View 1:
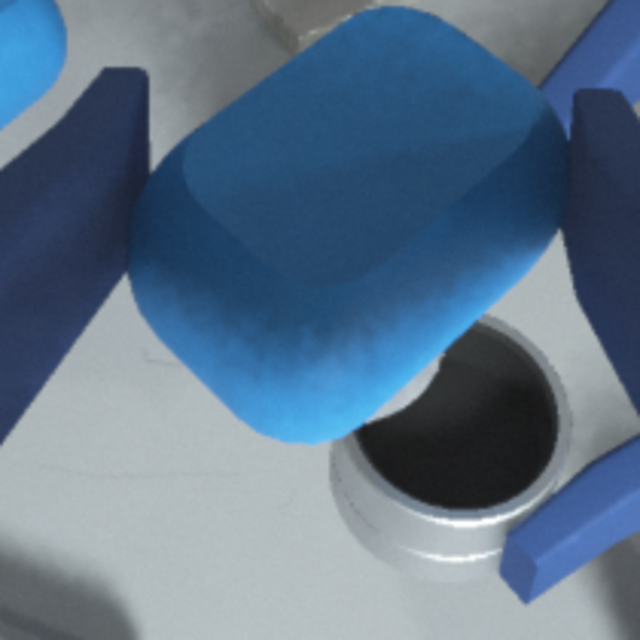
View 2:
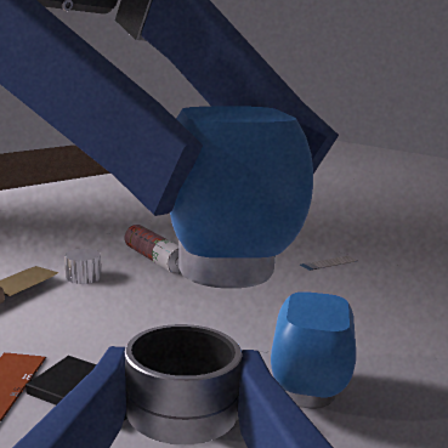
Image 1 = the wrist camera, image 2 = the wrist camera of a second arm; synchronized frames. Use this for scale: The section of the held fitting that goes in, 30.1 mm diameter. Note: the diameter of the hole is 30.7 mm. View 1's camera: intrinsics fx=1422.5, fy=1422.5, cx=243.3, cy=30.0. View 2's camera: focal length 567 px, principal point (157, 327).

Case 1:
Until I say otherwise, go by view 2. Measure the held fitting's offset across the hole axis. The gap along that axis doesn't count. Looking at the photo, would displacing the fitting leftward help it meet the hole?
Yes
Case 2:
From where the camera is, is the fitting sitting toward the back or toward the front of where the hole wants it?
back
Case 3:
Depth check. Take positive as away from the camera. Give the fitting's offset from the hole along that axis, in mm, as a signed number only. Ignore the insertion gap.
+14.2
